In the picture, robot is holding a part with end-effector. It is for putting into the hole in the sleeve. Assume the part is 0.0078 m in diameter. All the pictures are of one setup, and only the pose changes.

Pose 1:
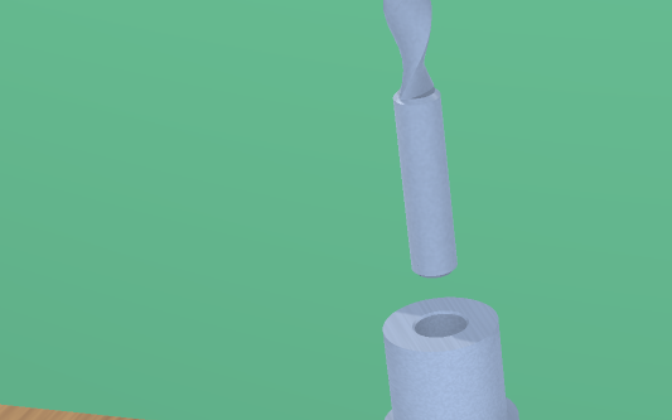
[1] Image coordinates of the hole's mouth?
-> (440, 324)
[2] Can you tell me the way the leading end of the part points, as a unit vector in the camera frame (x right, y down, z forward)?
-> [0.07, 0.87, 0.48]
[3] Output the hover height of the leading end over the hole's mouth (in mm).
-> 10.4

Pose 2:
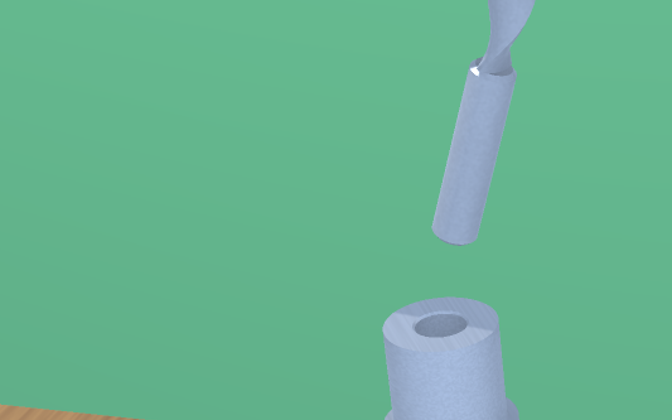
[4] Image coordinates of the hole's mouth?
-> (440, 324)
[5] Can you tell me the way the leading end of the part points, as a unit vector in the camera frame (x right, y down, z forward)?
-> [-0.23, 0.80, 0.55]
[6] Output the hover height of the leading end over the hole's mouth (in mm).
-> 17.3

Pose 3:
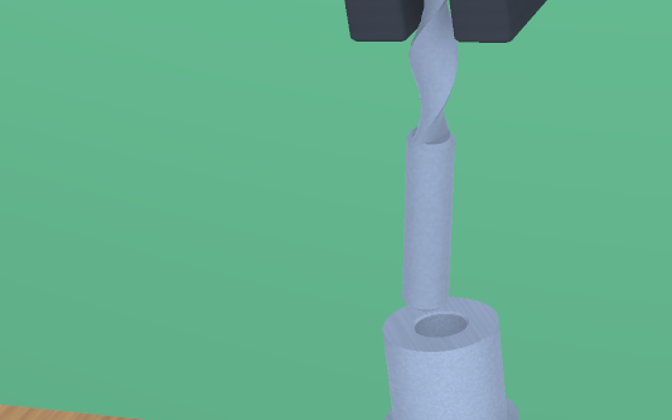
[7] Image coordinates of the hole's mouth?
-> (440, 324)
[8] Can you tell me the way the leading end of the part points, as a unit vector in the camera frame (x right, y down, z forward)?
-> [-0.06, 0.80, 0.60]
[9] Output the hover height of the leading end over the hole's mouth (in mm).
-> 7.6

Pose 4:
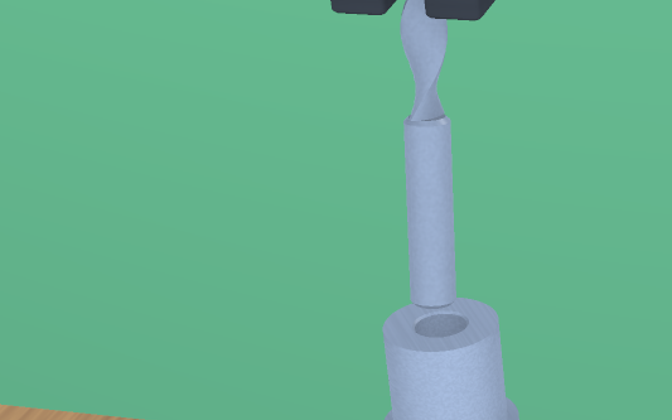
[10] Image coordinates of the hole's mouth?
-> (440, 324)
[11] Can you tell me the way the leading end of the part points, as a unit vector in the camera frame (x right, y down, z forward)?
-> [0.01, 0.94, 0.34]
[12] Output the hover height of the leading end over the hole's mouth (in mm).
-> 4.9
